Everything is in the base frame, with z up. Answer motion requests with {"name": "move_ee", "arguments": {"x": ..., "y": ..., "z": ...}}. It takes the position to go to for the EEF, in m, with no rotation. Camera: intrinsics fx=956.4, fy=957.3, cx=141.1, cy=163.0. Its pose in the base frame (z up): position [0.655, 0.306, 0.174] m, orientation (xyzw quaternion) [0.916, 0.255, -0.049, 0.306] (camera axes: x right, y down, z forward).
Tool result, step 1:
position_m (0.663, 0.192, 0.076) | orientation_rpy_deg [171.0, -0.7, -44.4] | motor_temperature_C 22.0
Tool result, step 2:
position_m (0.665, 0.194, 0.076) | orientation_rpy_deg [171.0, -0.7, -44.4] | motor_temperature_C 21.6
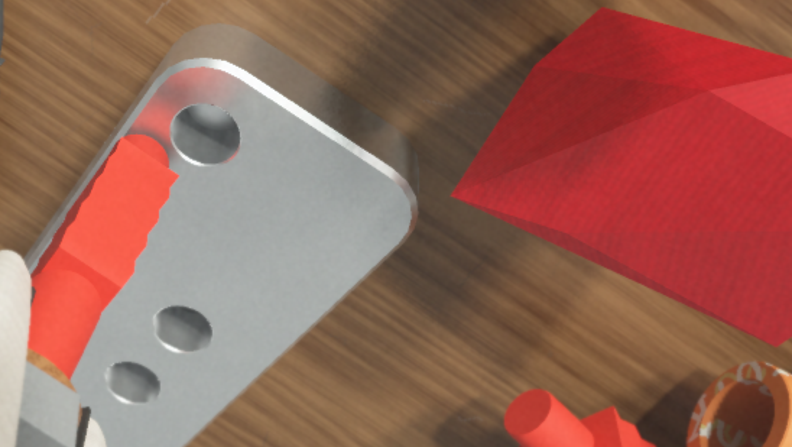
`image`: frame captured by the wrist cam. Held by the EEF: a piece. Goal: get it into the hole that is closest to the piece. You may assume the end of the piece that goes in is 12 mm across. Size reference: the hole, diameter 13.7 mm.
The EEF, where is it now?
(0.665, 0.194, 0.076)

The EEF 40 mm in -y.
{"name": "move_ee", "arguments": {"x": 0.665, "y": 0.154, "z": 0.076}}

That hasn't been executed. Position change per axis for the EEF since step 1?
(0.002, 0.002, 0.000)

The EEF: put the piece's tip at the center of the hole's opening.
{"name": "move_ee", "arguments": {"x": 0.673, "y": 0.206, "z": 0.075}}
